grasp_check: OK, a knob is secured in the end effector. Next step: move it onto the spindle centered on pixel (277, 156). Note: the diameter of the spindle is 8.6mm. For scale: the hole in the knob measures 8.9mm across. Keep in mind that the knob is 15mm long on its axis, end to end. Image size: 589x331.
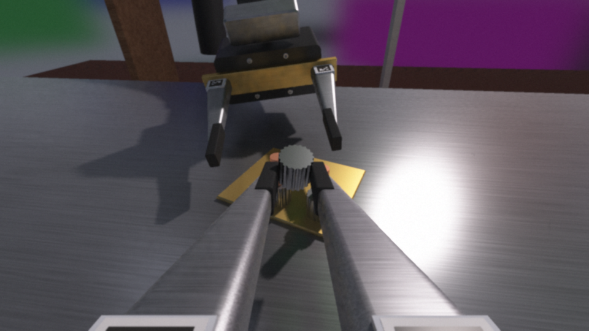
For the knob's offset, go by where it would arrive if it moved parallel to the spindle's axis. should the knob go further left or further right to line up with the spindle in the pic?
further left
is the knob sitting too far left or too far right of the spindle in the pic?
too far right
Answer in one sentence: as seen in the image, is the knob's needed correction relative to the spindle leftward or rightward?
Its needed correction is leftward.
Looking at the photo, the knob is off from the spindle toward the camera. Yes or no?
Yes
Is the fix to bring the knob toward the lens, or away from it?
Away from the lens, 28.6 mm.
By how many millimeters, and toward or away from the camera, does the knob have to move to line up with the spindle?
28.6 mm away from the camera.
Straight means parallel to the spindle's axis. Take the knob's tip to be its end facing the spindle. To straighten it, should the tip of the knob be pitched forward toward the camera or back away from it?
The tip should be pitched forward toward the camera.
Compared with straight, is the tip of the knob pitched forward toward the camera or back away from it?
The tip is pitched back away from the camera.
